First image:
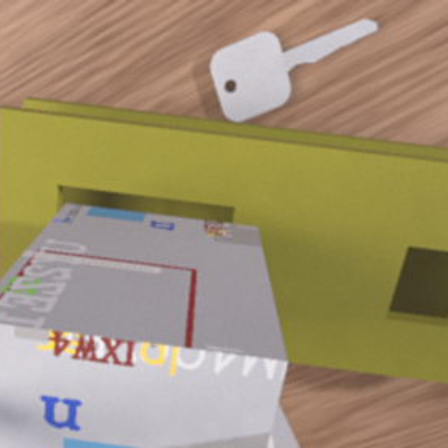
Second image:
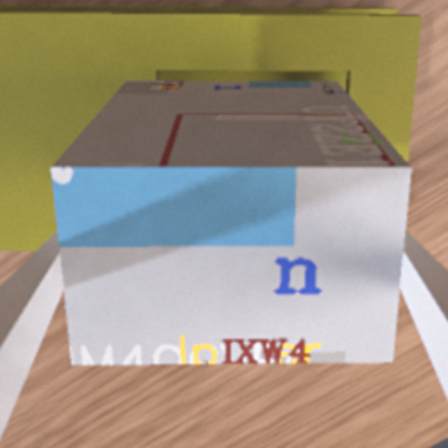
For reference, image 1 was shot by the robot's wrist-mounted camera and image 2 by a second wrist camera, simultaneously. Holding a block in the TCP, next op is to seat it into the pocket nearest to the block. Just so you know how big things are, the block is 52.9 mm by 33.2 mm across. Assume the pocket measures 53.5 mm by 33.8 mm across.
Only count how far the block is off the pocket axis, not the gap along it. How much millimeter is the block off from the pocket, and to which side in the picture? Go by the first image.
5.9 mm to the right

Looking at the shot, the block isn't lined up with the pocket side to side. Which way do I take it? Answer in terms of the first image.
Left
